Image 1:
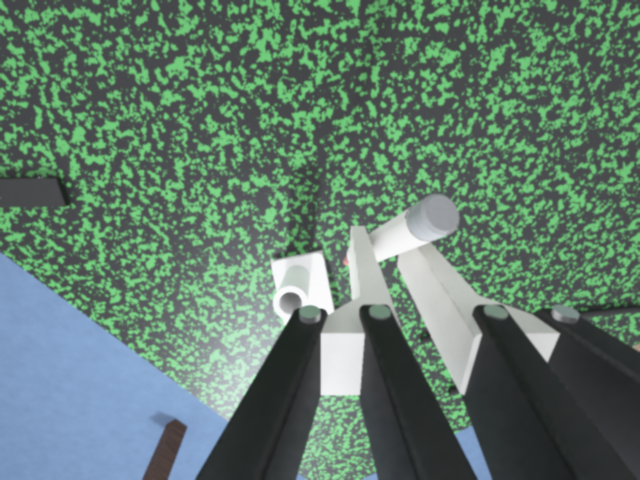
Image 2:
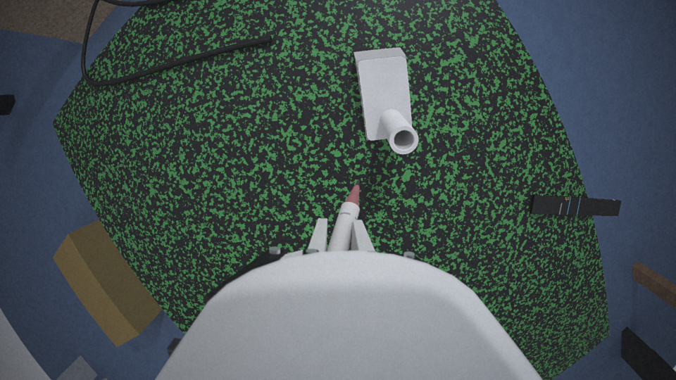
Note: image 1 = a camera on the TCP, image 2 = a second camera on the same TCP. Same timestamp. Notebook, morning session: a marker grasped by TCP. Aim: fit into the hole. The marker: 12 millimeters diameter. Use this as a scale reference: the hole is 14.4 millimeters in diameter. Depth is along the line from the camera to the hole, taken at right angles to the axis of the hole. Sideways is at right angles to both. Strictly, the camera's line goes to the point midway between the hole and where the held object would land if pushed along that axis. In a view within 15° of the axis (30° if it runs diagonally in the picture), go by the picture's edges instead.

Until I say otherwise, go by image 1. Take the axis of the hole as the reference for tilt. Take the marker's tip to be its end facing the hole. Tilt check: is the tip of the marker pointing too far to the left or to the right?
left
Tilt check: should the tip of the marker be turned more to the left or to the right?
right
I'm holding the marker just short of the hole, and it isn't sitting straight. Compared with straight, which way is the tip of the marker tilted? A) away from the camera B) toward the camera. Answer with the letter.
A
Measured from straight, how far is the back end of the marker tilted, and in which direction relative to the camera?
22.6°, toward the camera
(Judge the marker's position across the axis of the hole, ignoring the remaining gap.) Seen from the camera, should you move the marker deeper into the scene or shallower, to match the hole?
Deeper
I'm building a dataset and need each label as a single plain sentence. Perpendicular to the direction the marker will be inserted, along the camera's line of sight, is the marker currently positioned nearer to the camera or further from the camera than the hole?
It is positioned nearer to the camera.
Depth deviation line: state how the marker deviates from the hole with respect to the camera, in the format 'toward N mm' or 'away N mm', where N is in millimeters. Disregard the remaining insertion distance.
toward 28.6 mm
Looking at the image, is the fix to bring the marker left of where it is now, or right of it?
The fix is to bring it left.
